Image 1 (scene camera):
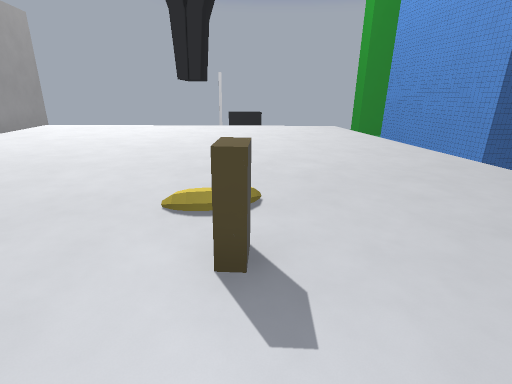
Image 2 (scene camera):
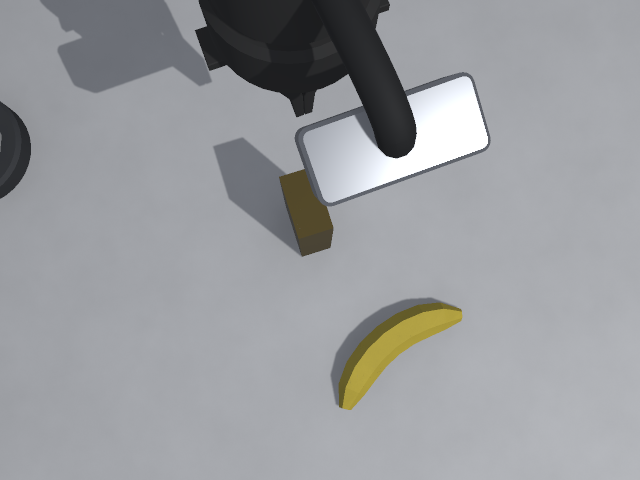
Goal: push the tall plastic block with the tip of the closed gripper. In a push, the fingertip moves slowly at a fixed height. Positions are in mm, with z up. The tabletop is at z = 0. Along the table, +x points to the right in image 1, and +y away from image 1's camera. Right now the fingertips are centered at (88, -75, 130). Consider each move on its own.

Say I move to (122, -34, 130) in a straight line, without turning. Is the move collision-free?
Yes

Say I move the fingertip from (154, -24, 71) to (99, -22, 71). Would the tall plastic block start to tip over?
Yes

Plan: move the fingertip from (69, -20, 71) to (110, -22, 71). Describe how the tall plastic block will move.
It starts to tip over.

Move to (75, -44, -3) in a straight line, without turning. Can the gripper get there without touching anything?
No.

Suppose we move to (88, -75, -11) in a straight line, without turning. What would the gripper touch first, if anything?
The table
